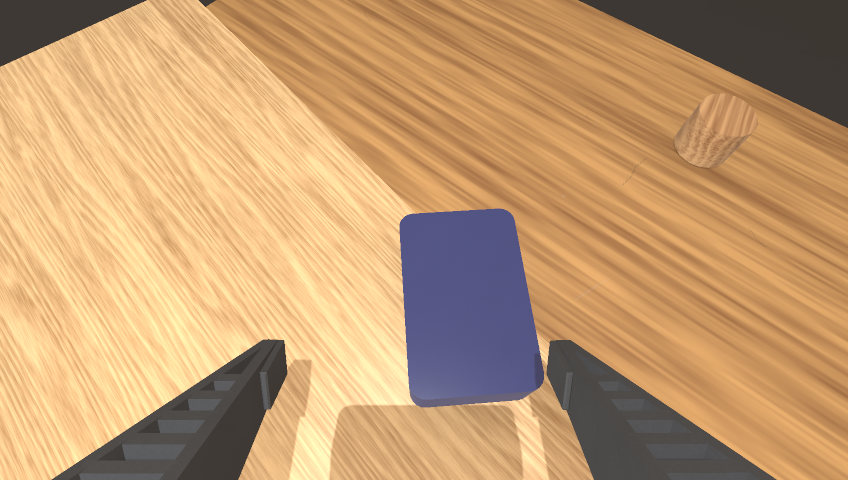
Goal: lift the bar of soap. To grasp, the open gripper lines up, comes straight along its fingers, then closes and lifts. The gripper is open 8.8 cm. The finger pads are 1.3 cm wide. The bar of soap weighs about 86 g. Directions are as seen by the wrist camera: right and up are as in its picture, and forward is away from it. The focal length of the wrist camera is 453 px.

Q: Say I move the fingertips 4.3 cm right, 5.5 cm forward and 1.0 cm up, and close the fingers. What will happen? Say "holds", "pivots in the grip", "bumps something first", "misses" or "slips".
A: bumps something first

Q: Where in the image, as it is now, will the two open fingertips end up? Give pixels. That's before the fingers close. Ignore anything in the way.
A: (417, 303) and (609, 304)

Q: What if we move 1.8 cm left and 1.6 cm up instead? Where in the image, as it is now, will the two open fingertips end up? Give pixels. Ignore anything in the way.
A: (233, 307) and (495, 308)

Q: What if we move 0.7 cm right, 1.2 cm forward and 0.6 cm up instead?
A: (314, 330) and (557, 331)

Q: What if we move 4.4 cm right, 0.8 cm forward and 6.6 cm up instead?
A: (417, 162) and (665, 164)

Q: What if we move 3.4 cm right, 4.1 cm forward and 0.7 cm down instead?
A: (396, 348) and (601, 349)
